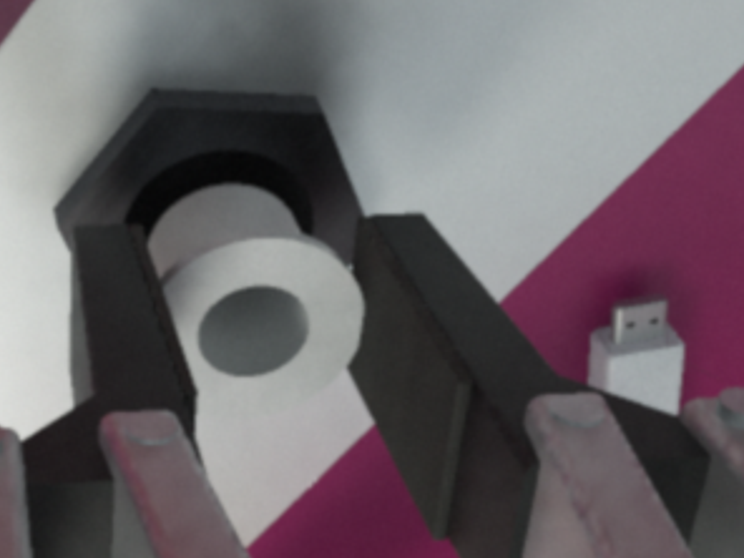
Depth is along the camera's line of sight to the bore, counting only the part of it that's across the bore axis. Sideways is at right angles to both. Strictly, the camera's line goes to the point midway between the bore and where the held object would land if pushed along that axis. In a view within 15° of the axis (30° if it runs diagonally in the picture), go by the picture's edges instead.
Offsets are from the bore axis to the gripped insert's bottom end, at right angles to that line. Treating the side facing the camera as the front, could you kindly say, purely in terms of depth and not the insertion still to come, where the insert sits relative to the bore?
Behind it
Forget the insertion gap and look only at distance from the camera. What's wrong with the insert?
Too far from the camera.
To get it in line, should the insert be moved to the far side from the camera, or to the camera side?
To the camera side, 1.1 mm.
